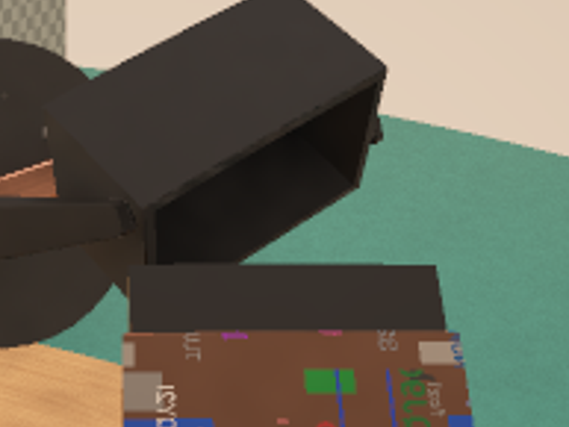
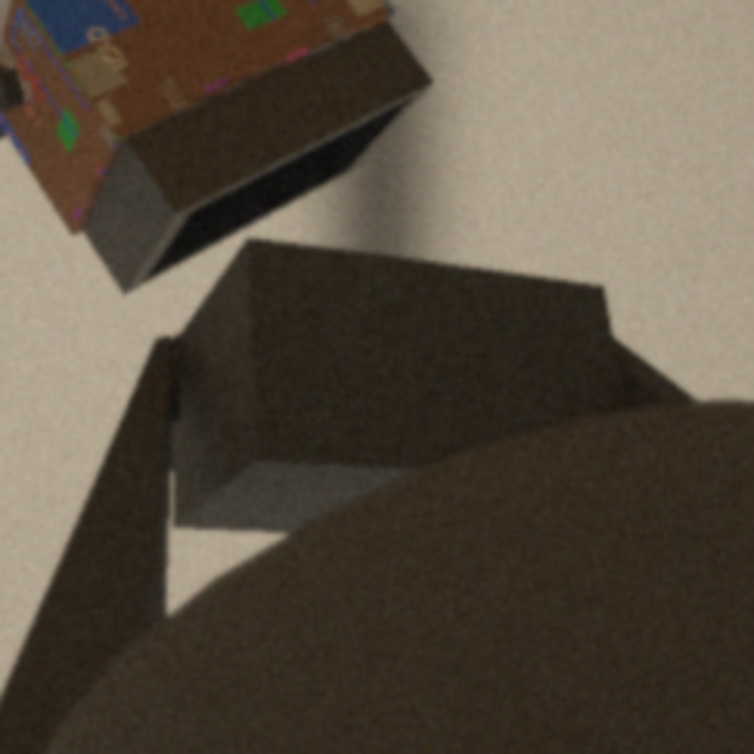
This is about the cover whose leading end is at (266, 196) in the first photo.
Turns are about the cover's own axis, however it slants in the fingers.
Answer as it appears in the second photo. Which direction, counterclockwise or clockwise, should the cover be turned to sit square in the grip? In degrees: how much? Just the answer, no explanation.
17 deg counterclockwise
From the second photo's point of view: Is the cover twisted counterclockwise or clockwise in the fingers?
Clockwise
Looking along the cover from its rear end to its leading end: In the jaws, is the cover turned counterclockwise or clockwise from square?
Clockwise
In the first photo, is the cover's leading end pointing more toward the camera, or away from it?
Toward
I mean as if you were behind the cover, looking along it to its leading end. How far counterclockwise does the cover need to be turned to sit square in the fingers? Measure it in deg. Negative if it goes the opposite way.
17
